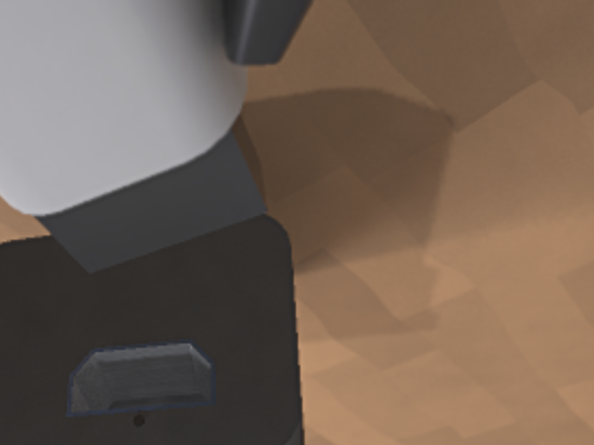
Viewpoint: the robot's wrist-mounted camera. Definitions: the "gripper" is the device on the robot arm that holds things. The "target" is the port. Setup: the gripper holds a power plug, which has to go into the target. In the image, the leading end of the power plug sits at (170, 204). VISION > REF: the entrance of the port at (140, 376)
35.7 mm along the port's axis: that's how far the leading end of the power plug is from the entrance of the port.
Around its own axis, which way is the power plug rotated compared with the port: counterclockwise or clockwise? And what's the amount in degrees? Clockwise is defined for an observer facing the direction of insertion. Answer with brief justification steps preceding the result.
Across its leading end, its midline runs from (86, 235) to (262, 170)
Matched to the port, that would run from (86, 230) to (262, 176)
So it's rolled about 4° counterclockwise
Final answer: Counterclockwise, 4 degrees

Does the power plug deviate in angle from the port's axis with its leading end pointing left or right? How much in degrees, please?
Right, 15 degrees

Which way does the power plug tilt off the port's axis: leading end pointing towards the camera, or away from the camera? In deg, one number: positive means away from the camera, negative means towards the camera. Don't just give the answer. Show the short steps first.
If it were straight, the power plug would be seen about 46° from end-on
It's seen about 39° from end-on
Its tail end leans 46 - 39 = 7° towards the camera, so its leading end points away from the camera
Final answer: 7

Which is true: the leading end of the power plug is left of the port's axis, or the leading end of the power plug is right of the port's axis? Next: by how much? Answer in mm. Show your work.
Leading end at (170, 204), port at (140, 376)
Gap along the axis ≈ 35.7 mm
Pushed straight in, it lands at (202, 364)
Its miss has a component of 63.0 px right
Scale that way ≈ 5.92 px/mm
Offset = 63.0 / 5.92 = 10.6 mm
Final answer: Right, 10.6 mm
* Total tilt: 17 degrees
